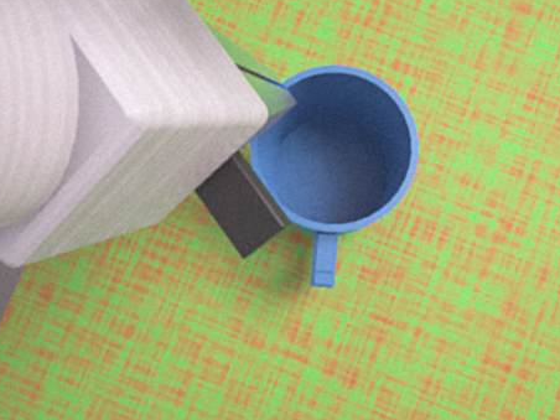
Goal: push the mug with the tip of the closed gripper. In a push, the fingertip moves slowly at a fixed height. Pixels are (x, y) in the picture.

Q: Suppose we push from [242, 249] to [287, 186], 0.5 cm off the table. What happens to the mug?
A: It slides, and turns clockwise by about 10° (seen from above).
